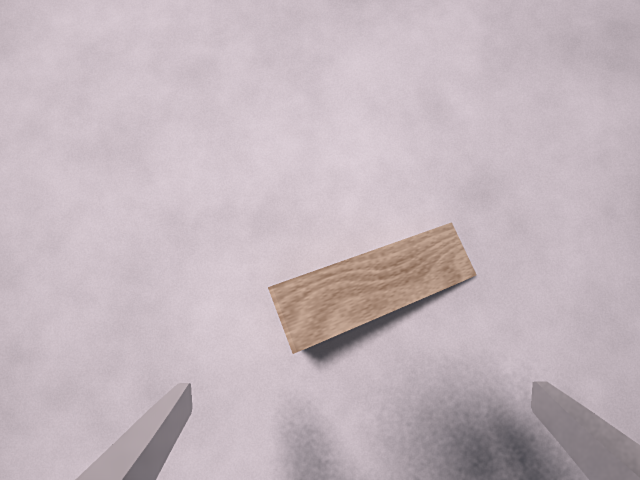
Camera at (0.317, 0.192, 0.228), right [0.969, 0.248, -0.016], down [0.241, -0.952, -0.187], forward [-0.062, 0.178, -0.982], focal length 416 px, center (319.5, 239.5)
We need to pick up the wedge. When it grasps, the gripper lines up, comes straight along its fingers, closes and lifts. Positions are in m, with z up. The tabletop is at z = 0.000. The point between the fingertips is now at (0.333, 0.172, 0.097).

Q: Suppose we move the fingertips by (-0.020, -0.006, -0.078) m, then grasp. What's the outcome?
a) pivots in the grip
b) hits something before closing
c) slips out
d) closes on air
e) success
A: d

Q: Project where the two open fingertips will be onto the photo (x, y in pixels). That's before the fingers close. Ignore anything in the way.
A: (199, 368) and (410, 366)

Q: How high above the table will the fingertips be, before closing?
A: 0.019 m

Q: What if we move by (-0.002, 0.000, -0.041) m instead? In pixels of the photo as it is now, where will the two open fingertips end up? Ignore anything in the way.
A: (220, 376) and (477, 375)

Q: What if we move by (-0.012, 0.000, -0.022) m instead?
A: (180, 376) and (468, 374)

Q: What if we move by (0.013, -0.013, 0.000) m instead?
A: (220, 452) and (569, 451)

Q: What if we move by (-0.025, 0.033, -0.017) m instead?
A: (167, 276) and (452, 274)

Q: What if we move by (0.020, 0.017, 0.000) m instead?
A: (271, 356) and (607, 354)

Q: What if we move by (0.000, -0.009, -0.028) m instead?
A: (208, 407) and (490, 406)
